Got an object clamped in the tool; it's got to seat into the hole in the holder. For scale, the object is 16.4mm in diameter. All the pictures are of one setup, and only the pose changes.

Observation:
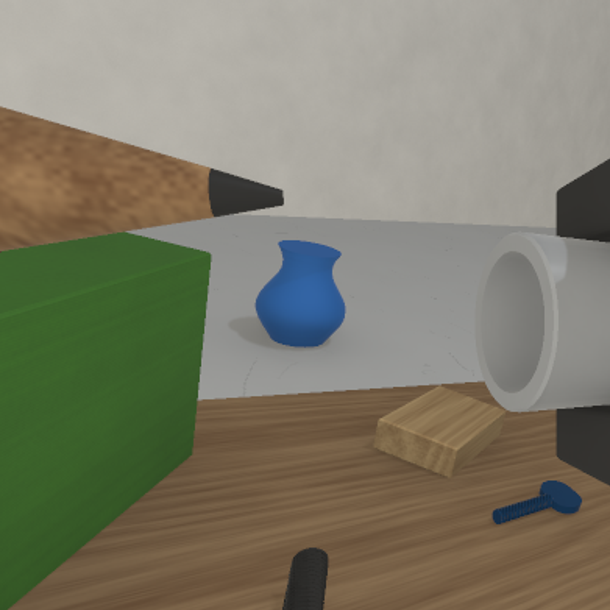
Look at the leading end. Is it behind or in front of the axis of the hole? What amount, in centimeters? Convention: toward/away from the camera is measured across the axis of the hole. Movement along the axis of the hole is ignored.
Behind, 0.25 cm
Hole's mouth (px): (509, 322)

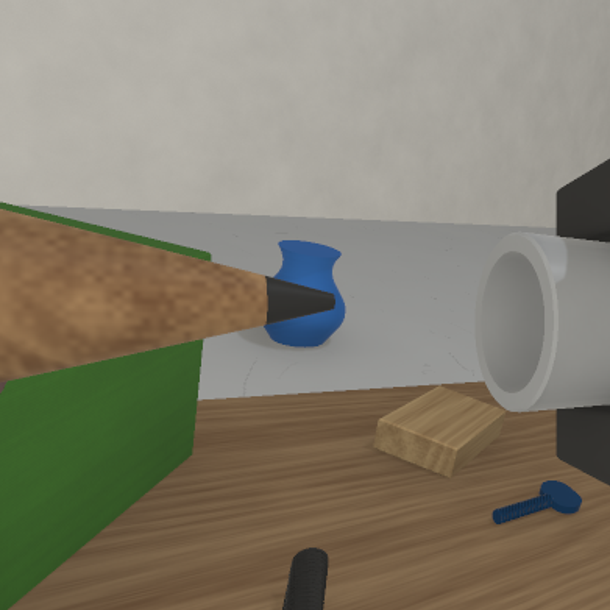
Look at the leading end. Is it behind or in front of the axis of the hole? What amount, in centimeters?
In front, 0.40 cm
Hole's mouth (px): (509, 322)

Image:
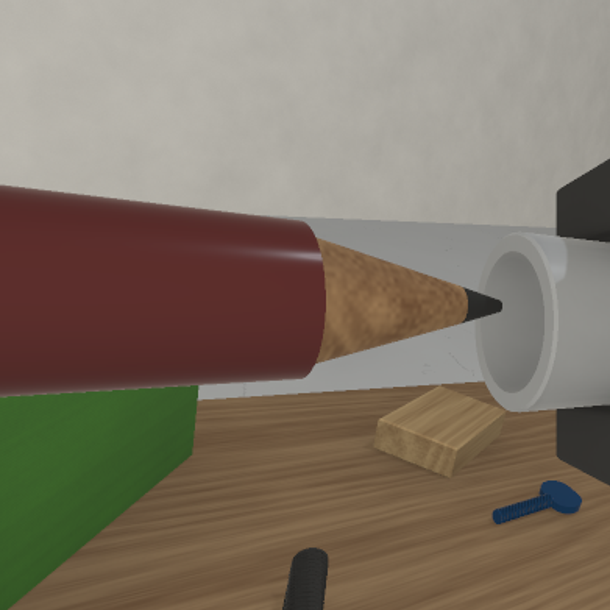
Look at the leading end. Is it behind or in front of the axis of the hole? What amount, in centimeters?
Behind, 0.15 cm
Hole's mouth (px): (509, 322)

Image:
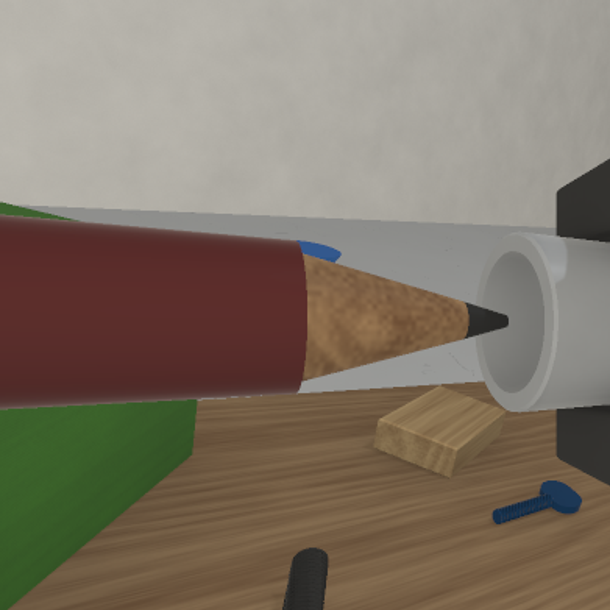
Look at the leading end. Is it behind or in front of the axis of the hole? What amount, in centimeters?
0.00 cm
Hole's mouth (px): (509, 322)

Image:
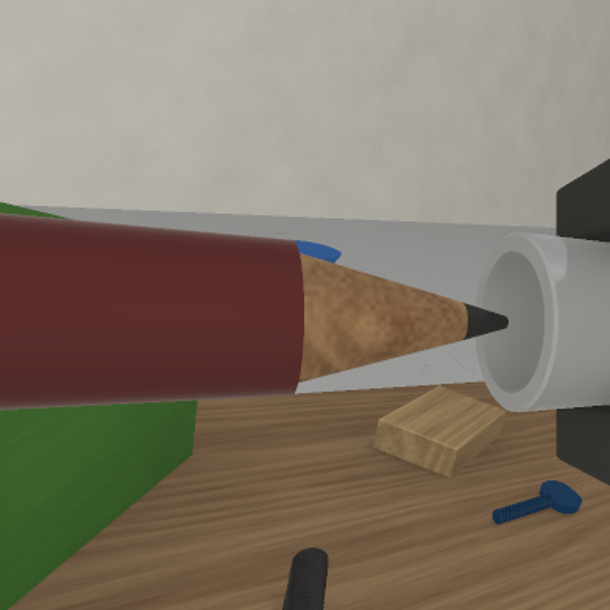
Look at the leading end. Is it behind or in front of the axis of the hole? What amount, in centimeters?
In front, 0.06 cm
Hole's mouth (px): (509, 322)
